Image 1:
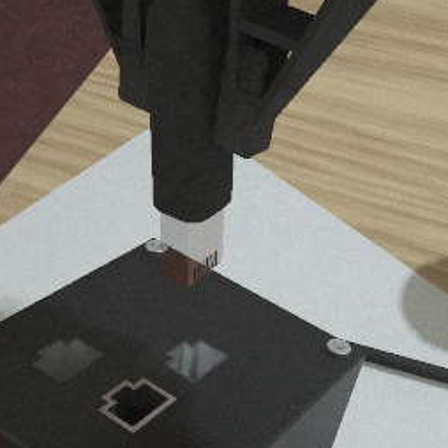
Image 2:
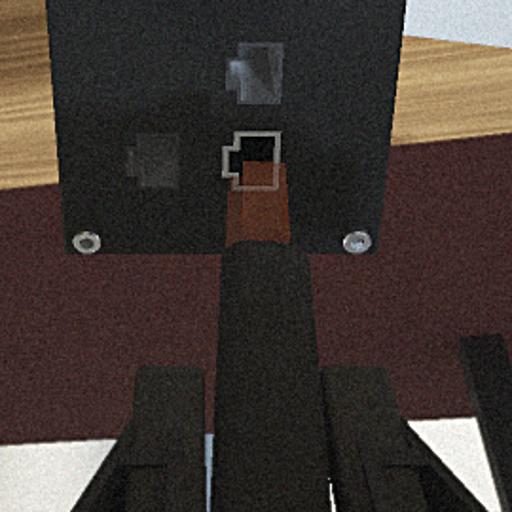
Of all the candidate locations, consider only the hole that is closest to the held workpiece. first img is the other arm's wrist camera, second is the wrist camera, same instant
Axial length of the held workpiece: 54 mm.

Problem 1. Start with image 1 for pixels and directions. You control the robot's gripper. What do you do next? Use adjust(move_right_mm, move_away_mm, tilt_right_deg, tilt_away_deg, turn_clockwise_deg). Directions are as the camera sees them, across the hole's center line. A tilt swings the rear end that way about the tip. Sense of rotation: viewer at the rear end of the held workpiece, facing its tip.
adjust(4.1, 2.8, 7, 2, 0)
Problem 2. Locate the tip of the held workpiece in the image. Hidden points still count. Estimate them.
[192, 269]
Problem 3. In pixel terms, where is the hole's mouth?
[197, 360]
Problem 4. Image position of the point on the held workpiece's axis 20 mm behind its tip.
[192, 179]
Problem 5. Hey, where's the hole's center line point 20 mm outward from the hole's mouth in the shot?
[209, 288]
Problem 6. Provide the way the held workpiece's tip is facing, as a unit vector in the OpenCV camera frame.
[-0.03, 0.70, 0.71]
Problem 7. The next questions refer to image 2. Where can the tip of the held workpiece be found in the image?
[262, 188]
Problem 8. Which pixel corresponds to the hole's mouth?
[259, 73]
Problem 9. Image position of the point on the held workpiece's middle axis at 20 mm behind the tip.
[265, 307]
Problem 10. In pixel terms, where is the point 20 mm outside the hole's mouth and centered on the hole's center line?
[271, 140]
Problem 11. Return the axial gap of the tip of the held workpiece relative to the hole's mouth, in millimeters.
25.9
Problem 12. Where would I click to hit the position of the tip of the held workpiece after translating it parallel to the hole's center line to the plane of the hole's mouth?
[248, 93]
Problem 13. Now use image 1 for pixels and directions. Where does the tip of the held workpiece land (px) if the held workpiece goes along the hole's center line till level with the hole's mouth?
[178, 365]
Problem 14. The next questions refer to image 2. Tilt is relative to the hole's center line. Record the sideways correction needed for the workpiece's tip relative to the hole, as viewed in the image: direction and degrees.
Left, 6°
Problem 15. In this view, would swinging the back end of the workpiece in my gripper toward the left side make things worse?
Yes
